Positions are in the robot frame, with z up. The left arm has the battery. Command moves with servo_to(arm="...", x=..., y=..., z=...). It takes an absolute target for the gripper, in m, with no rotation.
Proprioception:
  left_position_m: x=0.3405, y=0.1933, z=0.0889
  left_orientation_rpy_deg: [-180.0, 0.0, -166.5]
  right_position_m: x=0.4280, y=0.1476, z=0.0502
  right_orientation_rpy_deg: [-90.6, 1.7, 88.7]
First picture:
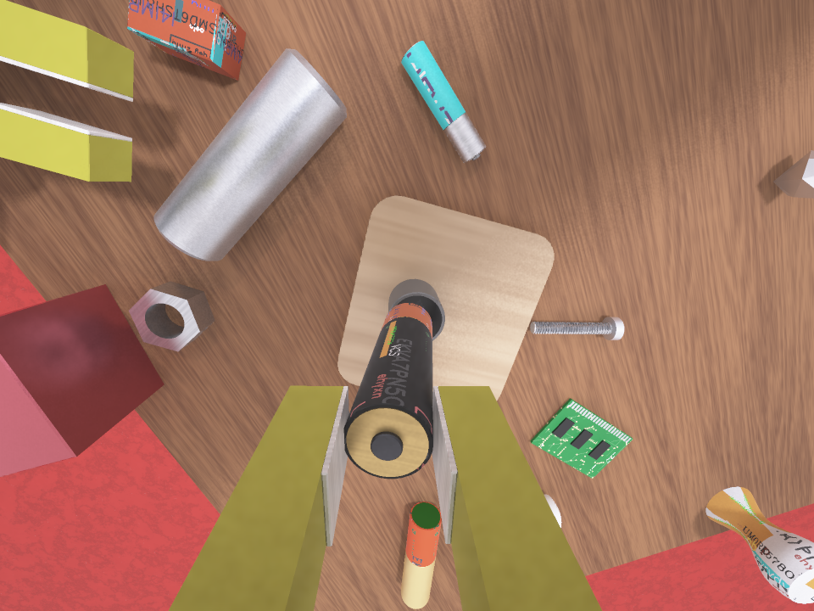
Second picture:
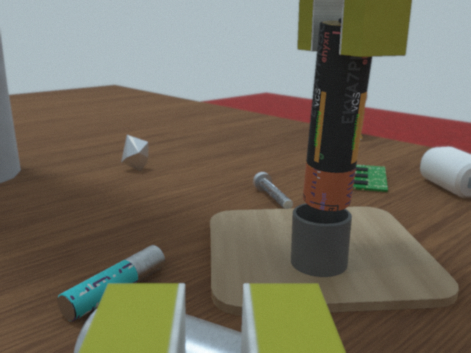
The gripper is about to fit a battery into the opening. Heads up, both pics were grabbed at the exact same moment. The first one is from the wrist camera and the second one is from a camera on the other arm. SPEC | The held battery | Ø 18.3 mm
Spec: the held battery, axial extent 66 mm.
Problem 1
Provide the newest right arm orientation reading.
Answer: [-90.6, 1.7, 88.7]

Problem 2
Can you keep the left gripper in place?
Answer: servo_to(arm="left", x=0.3405, y=0.1933, z=0.0889)
